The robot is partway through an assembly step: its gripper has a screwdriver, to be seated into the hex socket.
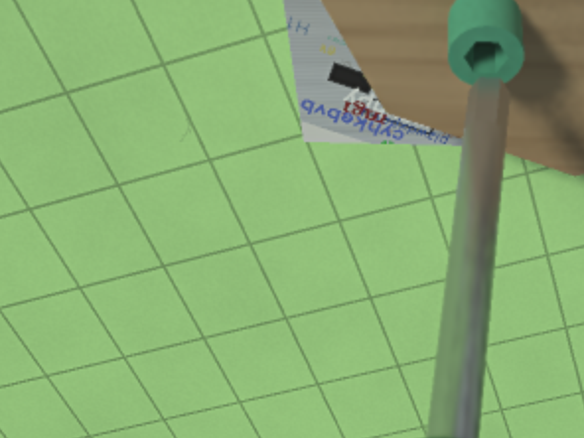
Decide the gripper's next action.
Tilt the screwdriver's rear end 5 deg right, pivoting on its leading end. Turn it 2 deg clockwise, as seen from its rear end. Shift the screwdriver 3.0 mm to the near side. Then slide it straight in.
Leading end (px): (489, 90)
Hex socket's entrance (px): (485, 57)
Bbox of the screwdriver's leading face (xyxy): [470, 75, 509, 104]
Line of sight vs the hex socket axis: 40 deg
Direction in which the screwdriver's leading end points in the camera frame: [0.09, -0.85, 0.51]
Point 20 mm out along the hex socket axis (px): (488, 152)
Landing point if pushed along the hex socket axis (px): (489, 72)
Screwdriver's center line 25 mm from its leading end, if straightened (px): (493, 213)
